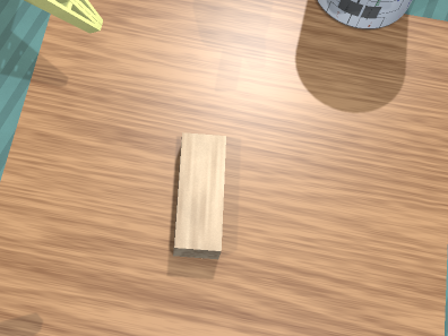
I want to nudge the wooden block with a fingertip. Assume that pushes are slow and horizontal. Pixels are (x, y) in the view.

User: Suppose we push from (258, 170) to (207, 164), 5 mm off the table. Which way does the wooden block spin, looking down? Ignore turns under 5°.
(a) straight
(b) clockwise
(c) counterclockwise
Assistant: c
